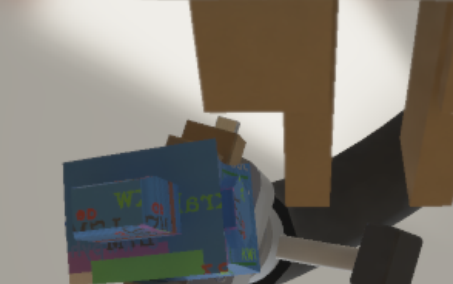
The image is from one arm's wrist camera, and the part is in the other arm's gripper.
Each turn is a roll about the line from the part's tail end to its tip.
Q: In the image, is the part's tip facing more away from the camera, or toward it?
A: toward
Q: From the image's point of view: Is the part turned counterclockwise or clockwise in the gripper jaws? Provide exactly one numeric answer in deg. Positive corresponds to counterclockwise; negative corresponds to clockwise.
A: 23.3
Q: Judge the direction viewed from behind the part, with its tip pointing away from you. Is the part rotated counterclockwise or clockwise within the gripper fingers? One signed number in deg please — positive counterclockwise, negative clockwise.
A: -23.3
